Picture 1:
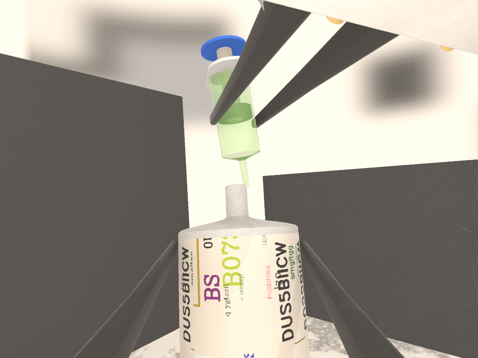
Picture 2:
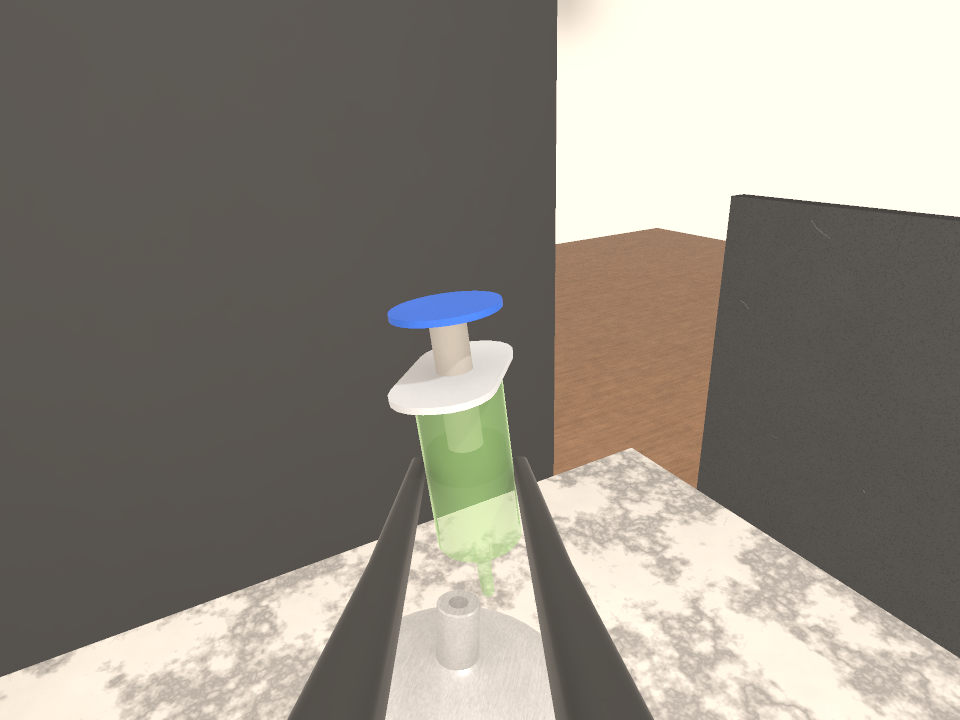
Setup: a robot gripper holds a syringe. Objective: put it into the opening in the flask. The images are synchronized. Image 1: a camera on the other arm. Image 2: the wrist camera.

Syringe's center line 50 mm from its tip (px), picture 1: (231, 94)
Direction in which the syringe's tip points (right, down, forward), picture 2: [0.13, 0.94, 0.32]
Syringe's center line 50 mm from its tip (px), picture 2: (461, 414)
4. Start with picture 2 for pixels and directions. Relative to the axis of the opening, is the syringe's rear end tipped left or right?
Left
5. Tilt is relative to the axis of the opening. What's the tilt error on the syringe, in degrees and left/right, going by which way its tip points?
9° right
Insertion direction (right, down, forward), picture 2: [-0.02, 0.97, 0.23]
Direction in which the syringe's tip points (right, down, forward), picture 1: [0.16, 0.99, -0.05]
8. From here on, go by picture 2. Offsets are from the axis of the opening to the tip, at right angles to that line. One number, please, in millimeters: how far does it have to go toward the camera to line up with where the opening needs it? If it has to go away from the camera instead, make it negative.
+3.8 mm
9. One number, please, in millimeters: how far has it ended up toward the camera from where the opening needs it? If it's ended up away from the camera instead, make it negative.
-3.8 mm
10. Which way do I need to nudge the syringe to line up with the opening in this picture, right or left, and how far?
Left, 7.5 mm
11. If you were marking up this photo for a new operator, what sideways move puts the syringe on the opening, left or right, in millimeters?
Left, 7.5 mm
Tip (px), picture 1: (246, 186)
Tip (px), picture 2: (488, 592)
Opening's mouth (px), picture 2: (458, 602)
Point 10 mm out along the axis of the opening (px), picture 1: (234, 167)
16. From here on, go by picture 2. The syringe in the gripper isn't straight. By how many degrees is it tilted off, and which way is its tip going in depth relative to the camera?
5°, tip away from the camera
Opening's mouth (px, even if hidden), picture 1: (235, 186)
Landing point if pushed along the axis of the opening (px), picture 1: (246, 187)
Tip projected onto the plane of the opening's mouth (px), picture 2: (488, 593)
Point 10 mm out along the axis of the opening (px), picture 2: (459, 566)
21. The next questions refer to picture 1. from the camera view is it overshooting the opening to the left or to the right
to the right
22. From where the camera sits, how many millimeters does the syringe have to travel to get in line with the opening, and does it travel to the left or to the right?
5.6 mm, to the left
